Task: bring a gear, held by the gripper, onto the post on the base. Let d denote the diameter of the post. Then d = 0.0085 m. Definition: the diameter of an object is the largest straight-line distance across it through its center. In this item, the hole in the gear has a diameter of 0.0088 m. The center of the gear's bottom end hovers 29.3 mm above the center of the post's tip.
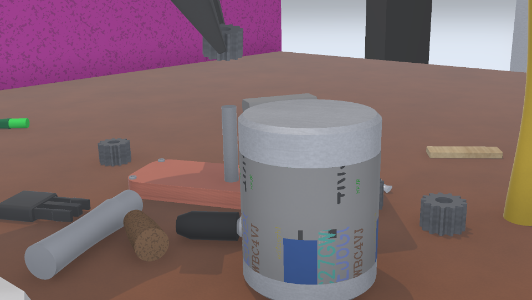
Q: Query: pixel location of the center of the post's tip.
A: (228, 106)
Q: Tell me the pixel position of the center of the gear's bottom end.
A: (222, 54)
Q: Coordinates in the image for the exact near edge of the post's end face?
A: (228, 107)
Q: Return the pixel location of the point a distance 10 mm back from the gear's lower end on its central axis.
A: (222, 37)
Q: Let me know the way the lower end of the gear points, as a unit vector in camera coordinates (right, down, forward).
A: [-0.04, 0.89, 0.45]
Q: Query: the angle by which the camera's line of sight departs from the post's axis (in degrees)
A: 78 degrees
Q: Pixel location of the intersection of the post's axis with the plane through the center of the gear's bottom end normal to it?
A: (226, 55)
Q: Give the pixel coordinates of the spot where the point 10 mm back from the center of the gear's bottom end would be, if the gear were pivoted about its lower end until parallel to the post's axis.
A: (222, 36)
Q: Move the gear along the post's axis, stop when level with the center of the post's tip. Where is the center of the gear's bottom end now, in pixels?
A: (224, 106)
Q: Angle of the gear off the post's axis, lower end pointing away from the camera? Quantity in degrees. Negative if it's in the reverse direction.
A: 11
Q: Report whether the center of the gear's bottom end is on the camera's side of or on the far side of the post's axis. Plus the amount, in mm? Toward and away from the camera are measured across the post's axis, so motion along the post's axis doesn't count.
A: Hard to tell from this view: probably between 6 mm to the camera's side and 7 mm to the far side. A closer look or another angle would help.
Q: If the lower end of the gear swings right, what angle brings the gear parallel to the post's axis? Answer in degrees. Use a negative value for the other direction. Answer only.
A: 3
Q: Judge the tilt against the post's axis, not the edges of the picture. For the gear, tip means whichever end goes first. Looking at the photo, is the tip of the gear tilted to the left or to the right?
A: To the left.
